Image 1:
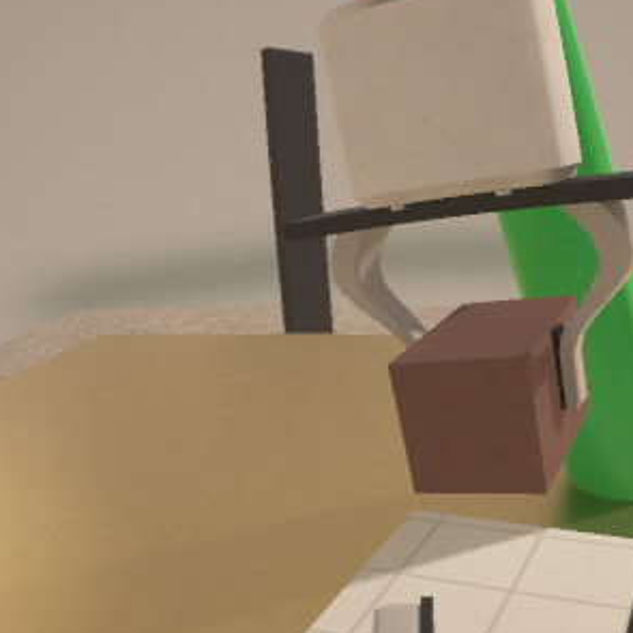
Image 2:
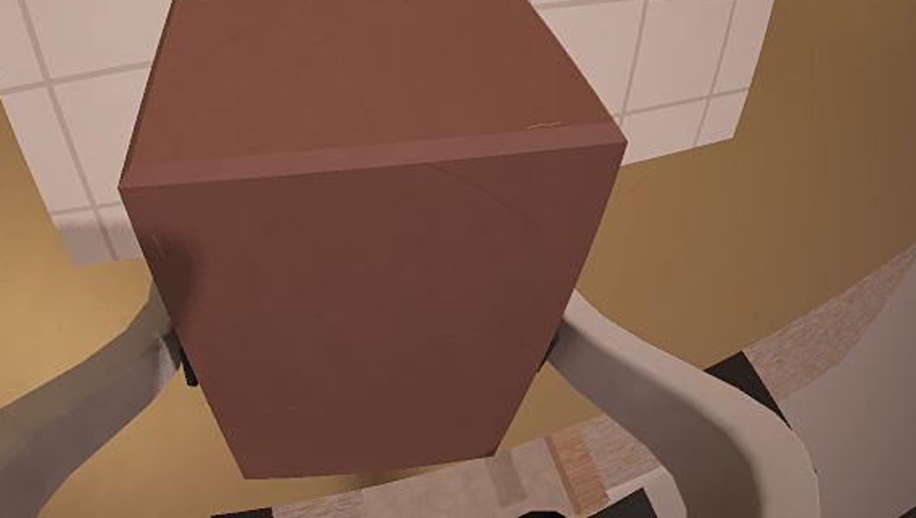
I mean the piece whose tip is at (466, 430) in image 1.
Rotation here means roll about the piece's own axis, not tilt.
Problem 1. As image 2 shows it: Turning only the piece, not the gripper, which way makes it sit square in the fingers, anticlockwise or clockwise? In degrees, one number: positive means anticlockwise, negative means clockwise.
0
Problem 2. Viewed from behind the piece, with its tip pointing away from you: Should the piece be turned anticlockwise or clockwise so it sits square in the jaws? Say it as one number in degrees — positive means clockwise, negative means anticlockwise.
0
